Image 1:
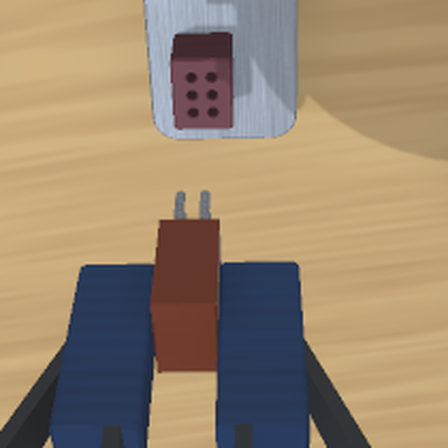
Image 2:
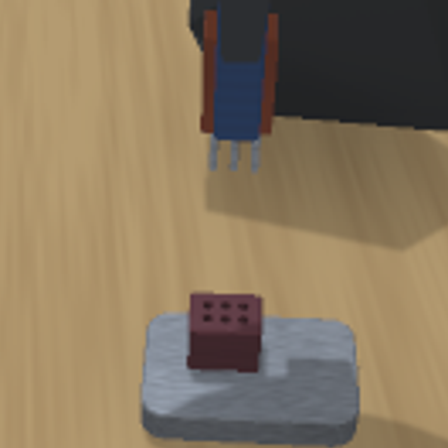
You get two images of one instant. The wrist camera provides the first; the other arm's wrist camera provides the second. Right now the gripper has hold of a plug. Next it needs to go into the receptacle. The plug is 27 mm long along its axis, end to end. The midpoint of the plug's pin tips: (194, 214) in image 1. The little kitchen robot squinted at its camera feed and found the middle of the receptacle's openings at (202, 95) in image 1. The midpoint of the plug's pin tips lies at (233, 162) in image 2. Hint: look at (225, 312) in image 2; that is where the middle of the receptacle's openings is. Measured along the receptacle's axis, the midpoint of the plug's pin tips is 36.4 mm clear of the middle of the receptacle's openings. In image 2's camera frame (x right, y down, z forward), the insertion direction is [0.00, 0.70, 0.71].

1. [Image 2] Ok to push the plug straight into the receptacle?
Yes. It's lined up and straight, so guide it straight in.
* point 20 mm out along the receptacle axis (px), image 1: (198, 155)
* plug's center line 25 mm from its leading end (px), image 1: (186, 330)
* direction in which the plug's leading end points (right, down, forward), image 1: [0.01, -0.68, 0.74]
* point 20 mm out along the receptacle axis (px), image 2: (229, 234)
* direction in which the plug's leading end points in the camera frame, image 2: [0.00, 0.70, 0.71]
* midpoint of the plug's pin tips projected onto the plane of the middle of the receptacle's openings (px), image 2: (225, 312)
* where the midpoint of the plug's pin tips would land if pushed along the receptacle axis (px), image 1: (202, 95)
